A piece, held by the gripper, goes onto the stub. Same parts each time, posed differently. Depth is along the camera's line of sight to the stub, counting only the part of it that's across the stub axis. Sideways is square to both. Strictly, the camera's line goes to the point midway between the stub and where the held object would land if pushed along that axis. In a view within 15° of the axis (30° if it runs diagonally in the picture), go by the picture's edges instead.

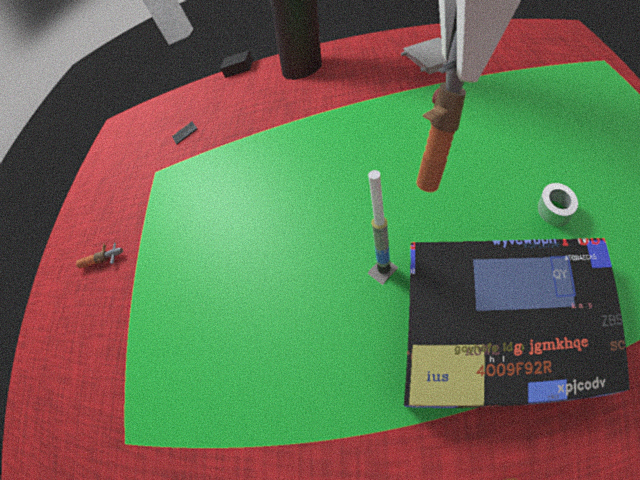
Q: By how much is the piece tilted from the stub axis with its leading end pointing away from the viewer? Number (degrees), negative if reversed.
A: -3

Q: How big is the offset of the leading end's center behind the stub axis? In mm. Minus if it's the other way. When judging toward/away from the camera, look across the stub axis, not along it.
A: -8.1

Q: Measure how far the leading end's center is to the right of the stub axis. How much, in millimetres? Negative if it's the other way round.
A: 23.9

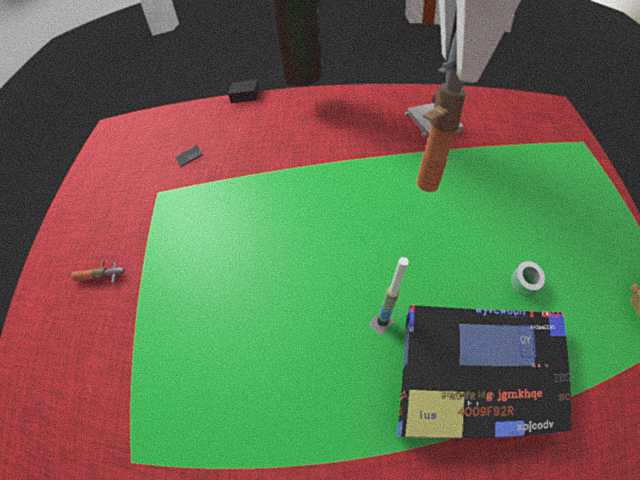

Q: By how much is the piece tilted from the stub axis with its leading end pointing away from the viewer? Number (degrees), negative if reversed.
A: 0

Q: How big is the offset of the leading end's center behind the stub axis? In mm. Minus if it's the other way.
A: 0.0

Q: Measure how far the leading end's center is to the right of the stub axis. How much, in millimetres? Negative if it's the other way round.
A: 0.0

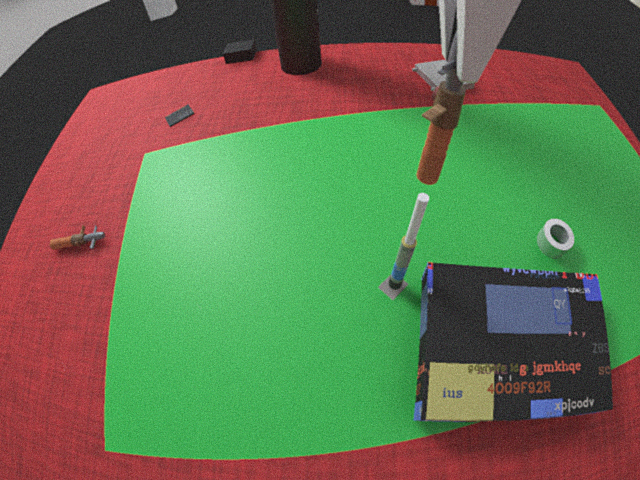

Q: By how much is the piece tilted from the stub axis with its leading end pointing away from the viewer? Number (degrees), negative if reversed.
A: 3

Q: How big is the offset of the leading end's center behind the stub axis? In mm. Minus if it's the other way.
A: 2.0

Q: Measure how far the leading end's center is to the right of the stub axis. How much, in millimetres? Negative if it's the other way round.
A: -1.0

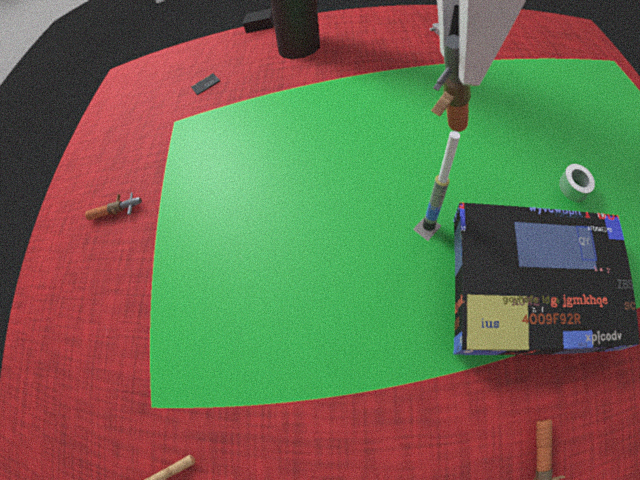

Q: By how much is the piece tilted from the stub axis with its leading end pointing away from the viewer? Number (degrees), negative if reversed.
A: 31

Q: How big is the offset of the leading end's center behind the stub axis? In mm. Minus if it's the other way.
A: 0.2

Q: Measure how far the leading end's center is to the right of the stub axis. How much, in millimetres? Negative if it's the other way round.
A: -0.1

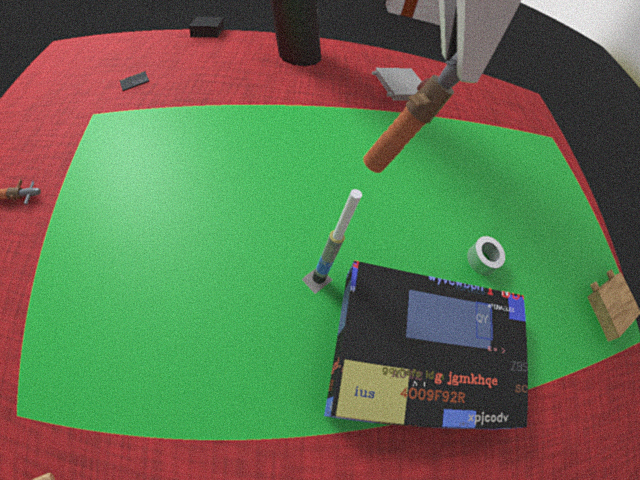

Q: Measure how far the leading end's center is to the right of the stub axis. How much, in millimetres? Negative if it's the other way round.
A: 1.4

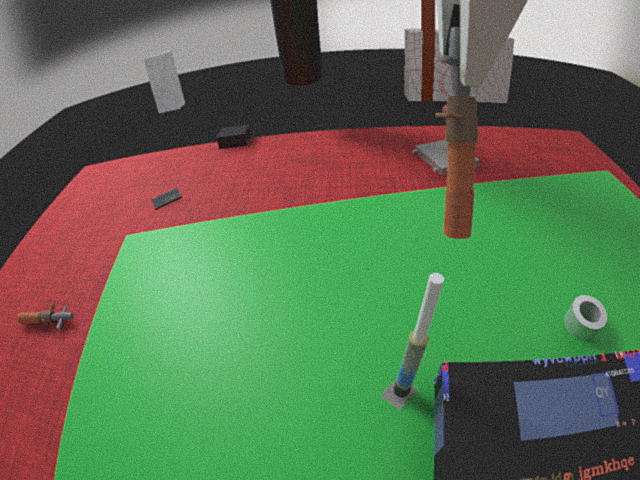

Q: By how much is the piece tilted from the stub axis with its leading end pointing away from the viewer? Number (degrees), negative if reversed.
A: -18

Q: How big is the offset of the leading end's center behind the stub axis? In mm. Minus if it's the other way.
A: 9.5

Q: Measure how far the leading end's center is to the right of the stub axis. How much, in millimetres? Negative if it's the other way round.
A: 3.1

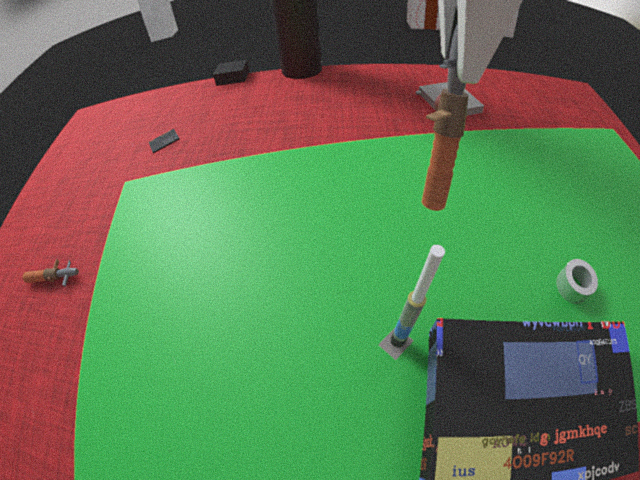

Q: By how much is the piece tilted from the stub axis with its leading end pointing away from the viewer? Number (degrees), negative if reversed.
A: -9

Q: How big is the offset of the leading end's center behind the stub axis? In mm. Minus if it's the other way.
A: 21.6

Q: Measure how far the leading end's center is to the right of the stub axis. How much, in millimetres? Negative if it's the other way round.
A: -7.8

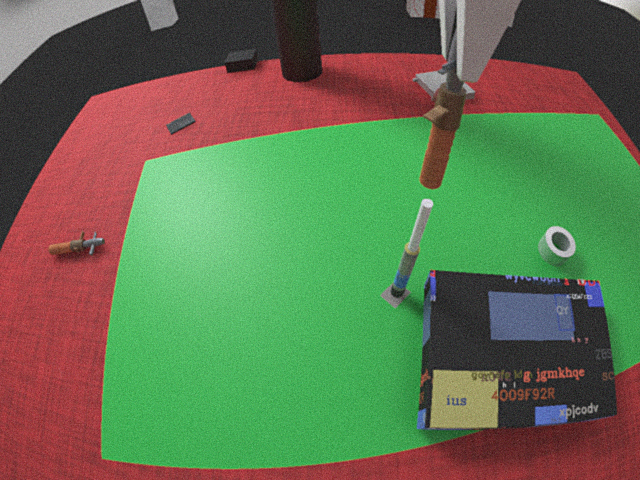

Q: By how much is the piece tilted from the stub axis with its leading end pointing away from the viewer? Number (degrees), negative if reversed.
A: 3

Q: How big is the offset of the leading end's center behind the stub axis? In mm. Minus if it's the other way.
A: 0.6

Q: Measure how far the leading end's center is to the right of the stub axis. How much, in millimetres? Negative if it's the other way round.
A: -1.7
